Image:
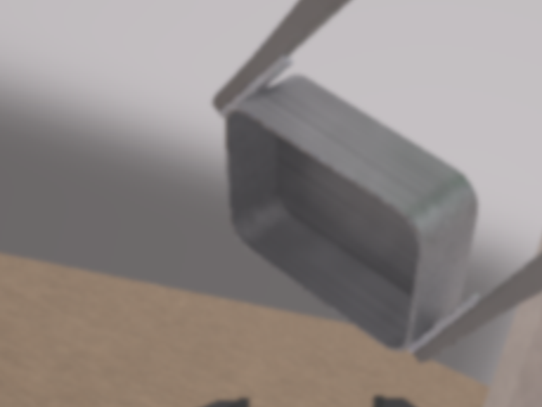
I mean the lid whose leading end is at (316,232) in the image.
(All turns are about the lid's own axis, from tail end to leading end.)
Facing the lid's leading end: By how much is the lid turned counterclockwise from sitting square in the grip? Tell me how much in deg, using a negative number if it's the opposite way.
28

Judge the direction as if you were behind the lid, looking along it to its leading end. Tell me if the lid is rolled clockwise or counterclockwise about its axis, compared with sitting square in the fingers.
Clockwise

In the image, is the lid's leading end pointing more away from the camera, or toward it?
Toward

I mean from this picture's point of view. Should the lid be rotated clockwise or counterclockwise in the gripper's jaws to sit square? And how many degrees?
Clockwise, 28 deg
